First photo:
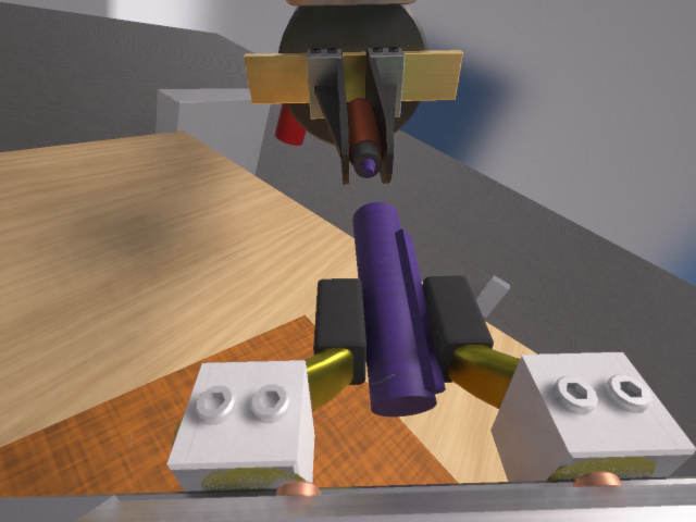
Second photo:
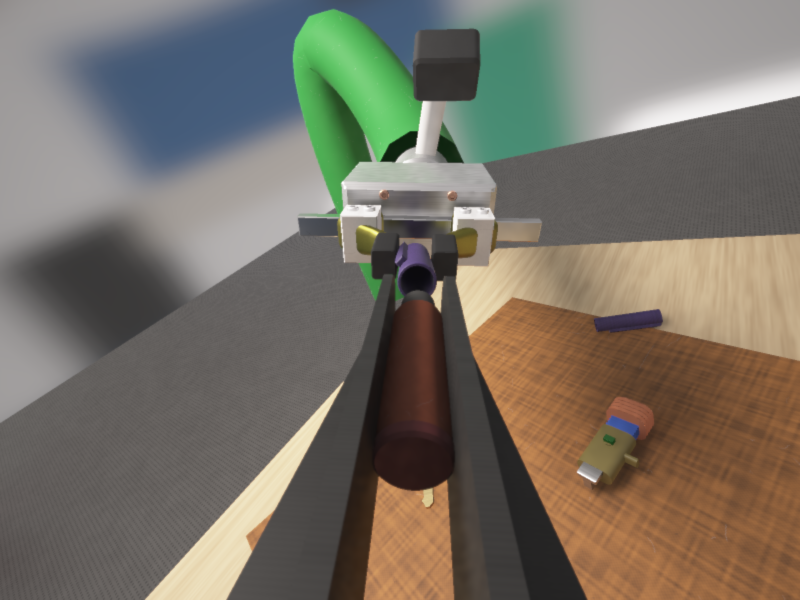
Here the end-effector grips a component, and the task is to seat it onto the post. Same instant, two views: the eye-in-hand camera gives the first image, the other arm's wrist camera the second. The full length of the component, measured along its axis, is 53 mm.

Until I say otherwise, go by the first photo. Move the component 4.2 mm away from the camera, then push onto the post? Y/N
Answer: No. That move goes the wrong way. Swing the component's rear end 11.4° towards the camera, pivoting on its leading end. Move the component 4.2 mm towards the camera. Then push it straight on.
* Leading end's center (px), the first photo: [375, 218]
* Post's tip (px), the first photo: [368, 173]
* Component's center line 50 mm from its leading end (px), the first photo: [401, 390]
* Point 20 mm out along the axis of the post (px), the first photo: [374, 206]
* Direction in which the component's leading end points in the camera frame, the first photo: [-0.06, -0.78, 0.62]
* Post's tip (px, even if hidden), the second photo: [418, 297]
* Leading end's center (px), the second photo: [417, 282]
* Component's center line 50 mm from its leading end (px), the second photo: [415, 258]
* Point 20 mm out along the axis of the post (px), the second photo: [419, 270]
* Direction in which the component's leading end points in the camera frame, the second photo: [-0.03, 0.27, -0.96]
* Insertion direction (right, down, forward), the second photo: [-0.06, 0.45, -0.89]
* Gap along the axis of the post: 19.5 mm
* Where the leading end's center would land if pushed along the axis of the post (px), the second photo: [416, 309]
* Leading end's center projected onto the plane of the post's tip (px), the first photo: [370, 185]
